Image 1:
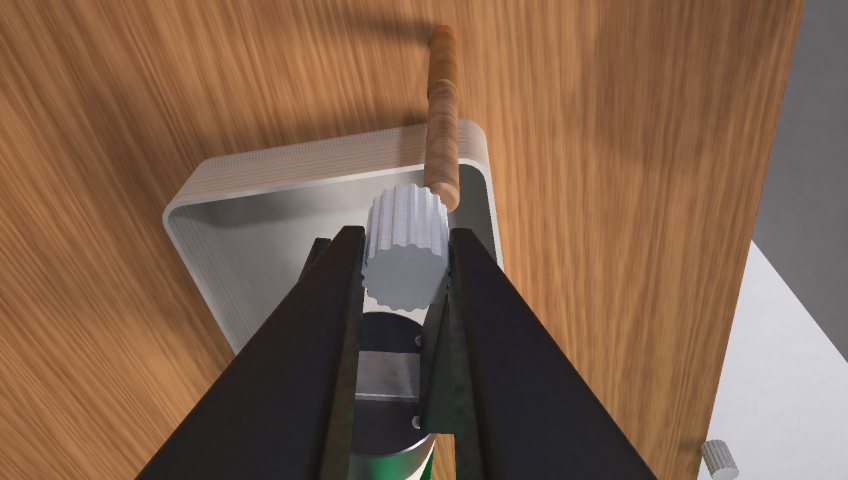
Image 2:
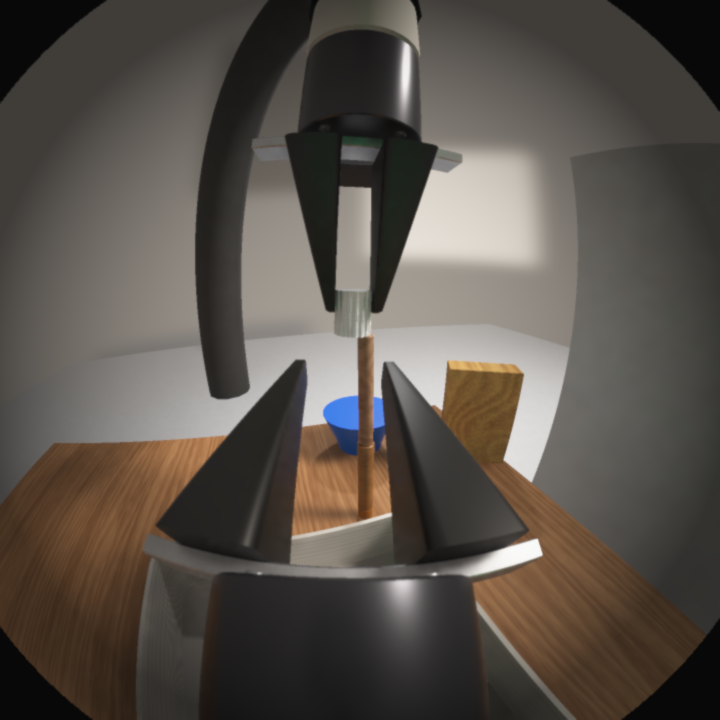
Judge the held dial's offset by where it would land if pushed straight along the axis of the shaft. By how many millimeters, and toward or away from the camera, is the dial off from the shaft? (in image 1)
4 mm away from the camera.

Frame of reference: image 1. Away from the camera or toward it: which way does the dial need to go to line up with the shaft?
toward

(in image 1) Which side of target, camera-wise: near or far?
Far.

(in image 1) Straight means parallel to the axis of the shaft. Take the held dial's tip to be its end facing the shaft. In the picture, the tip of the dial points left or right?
left

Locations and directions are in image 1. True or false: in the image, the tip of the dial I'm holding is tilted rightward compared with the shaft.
False

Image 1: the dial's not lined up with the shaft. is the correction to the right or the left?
to the right

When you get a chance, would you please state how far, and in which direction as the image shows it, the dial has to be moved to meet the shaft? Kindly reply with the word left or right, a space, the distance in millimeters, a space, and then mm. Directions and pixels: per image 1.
right 7 mm

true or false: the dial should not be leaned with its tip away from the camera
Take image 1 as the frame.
false
